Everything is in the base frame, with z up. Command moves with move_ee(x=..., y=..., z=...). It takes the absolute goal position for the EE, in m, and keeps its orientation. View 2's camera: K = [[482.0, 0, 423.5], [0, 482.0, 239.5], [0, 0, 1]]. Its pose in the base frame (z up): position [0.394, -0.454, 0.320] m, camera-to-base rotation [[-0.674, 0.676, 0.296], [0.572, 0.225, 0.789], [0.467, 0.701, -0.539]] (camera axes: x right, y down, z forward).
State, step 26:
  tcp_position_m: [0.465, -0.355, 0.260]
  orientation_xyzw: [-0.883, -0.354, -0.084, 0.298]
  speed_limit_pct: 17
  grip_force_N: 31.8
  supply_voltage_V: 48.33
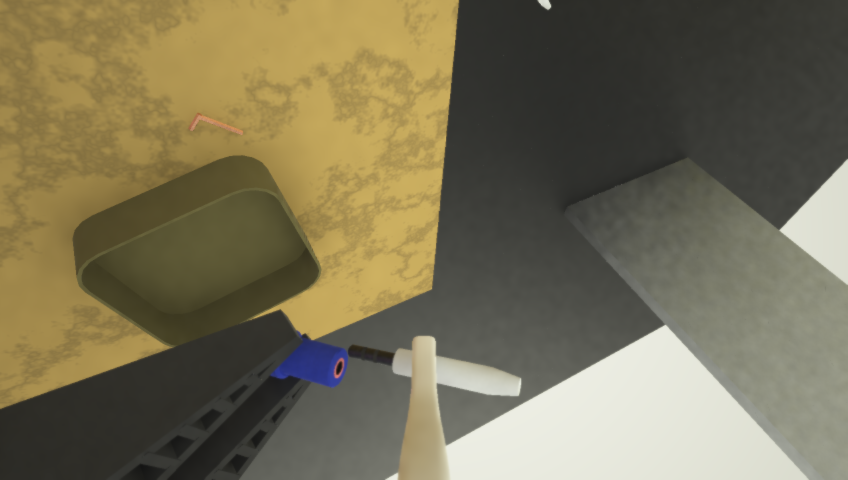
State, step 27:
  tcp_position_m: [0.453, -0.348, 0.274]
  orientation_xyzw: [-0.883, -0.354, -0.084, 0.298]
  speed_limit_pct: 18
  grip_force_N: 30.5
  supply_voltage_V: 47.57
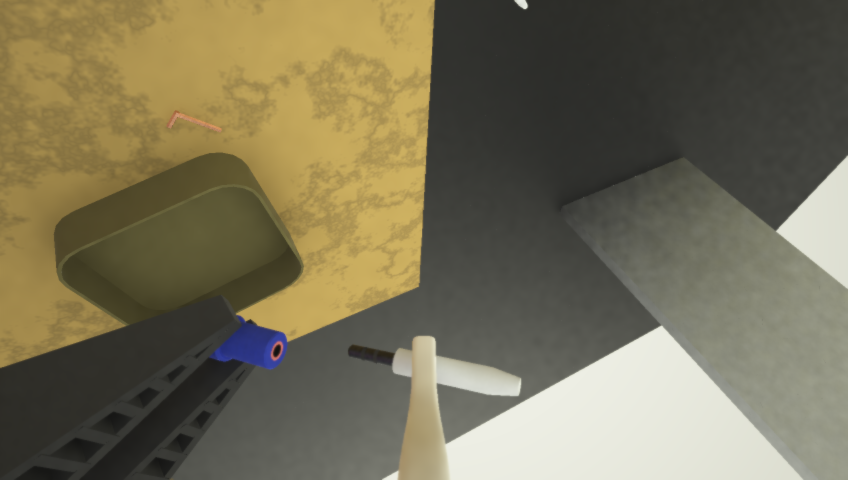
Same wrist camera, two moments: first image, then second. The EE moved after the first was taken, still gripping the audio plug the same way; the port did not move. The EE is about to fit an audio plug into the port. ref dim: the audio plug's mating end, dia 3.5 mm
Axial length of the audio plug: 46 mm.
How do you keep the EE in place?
move_ee(x=0.453, y=-0.348, z=0.274)

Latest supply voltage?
47.57 V
